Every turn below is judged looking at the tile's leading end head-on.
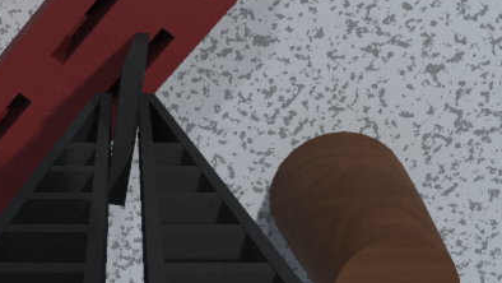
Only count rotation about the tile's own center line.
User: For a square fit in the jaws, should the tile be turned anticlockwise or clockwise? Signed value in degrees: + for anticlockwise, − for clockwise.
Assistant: -7.0
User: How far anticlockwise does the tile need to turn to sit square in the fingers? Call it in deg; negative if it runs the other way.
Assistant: -7.0
